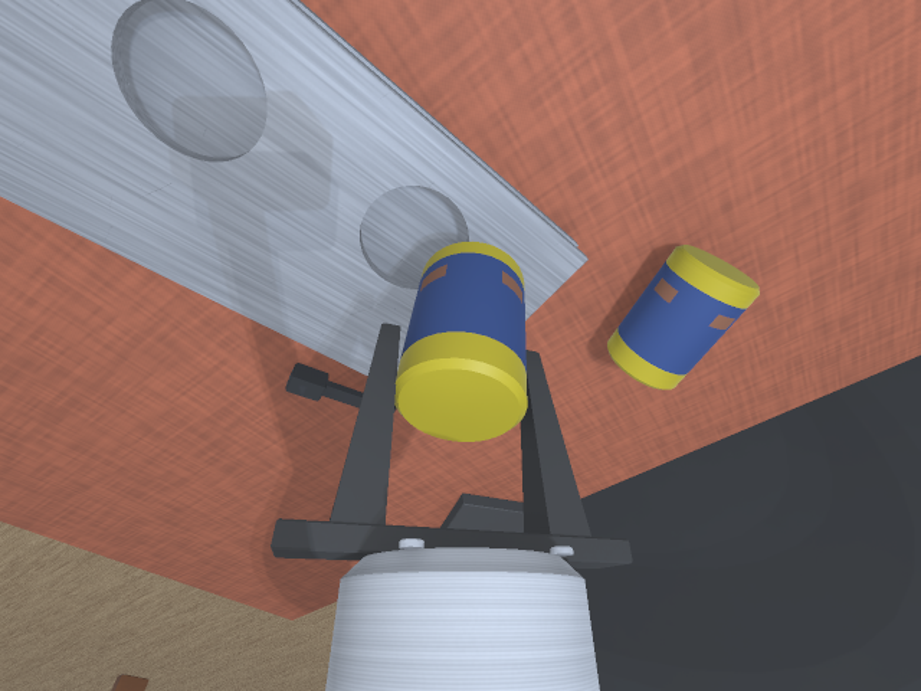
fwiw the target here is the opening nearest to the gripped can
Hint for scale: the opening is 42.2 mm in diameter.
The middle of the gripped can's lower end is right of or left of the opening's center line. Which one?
right
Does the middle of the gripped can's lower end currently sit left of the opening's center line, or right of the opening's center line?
right
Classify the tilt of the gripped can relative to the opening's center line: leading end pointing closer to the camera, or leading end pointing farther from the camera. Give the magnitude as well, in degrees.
closer, 8 degrees
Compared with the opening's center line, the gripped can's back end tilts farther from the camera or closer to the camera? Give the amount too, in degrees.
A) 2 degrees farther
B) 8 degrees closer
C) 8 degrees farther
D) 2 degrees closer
C
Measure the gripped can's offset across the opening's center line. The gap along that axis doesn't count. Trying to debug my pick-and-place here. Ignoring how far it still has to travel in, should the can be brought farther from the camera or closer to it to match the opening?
Closer
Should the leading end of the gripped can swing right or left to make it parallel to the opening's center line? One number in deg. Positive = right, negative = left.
-10
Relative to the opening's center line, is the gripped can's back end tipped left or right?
left
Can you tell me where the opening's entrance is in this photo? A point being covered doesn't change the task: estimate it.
(415, 241)
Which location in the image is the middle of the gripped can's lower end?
(472, 283)
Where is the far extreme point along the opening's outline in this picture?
(422, 288)
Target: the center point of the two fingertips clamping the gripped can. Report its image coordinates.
(462, 340)
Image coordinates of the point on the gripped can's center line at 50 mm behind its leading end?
(461, 385)
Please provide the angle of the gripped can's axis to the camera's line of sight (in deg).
37 degrees
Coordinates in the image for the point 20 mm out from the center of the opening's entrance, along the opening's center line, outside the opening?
(415, 264)
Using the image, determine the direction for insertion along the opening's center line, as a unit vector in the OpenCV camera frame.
[-0.09, -0.62, 0.78]
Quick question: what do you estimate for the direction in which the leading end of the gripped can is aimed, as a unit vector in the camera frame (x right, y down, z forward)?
[0.08, -0.73, 0.68]
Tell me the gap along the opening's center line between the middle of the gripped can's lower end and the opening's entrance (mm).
14.7 mm
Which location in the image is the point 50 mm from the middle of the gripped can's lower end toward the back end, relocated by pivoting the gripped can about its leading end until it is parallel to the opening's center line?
(490, 368)
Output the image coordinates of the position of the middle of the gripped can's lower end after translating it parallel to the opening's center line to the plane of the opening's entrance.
(468, 266)
